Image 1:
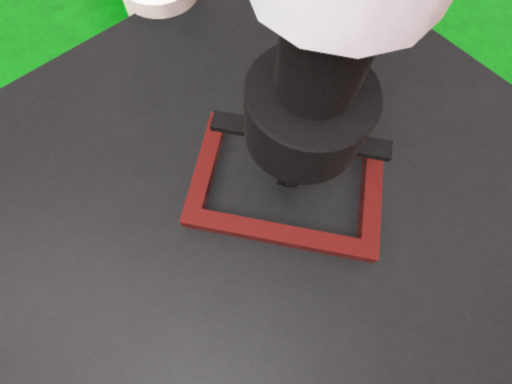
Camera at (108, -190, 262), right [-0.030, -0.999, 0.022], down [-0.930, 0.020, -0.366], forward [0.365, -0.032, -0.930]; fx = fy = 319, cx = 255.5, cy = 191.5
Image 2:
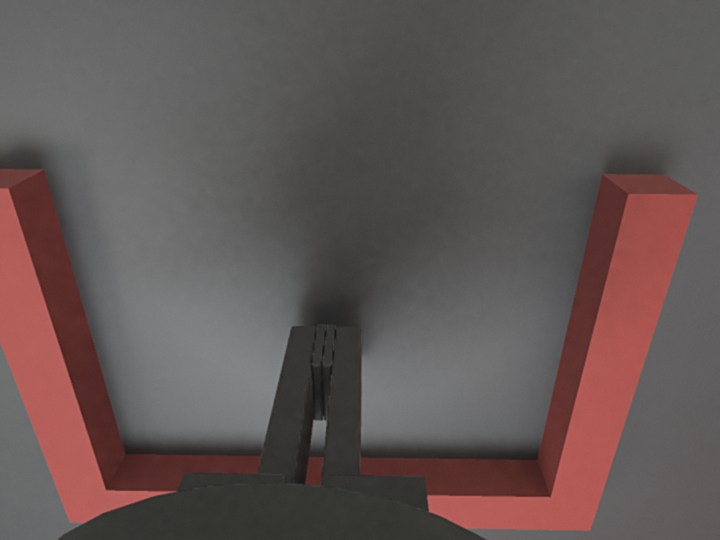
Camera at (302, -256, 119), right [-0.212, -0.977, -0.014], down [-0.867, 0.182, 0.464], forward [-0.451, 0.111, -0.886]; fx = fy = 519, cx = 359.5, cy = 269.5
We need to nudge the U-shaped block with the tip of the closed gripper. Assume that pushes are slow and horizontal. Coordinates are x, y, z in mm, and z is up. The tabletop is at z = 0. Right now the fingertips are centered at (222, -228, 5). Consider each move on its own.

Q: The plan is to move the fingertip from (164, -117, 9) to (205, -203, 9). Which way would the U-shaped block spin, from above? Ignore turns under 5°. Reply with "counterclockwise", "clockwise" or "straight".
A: clockwise

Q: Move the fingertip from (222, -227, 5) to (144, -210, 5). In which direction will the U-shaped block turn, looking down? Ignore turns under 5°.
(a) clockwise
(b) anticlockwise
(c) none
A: c

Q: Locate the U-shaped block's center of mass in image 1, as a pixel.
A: (283, 201)

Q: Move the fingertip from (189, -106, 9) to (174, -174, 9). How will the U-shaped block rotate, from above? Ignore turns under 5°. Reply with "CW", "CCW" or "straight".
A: CCW

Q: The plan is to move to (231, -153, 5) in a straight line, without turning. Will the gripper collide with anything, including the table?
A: Yes

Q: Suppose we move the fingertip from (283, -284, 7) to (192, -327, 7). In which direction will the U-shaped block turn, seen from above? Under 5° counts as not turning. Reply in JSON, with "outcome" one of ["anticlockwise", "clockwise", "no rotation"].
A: {"outcome": "clockwise"}

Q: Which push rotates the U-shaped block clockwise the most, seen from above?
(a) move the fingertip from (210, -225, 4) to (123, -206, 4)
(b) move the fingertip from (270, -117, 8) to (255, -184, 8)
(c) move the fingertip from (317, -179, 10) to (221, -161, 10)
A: (b)

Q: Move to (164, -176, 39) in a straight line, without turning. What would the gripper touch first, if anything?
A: Nothing

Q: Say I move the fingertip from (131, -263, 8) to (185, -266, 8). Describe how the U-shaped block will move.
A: It slides, and turns counterclockwise by about 15° (seen from above).

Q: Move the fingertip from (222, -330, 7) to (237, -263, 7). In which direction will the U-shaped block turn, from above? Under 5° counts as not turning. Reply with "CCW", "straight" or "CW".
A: CCW

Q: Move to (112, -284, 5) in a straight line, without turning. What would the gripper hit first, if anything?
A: The U-shaped block

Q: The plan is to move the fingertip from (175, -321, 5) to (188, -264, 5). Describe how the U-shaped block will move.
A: It slides along with almost no turn.

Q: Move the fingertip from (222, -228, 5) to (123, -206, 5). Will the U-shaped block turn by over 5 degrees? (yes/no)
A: no

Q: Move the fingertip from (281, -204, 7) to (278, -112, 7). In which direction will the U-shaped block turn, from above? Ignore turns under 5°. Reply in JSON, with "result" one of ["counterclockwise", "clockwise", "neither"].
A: {"result": "counterclockwise"}
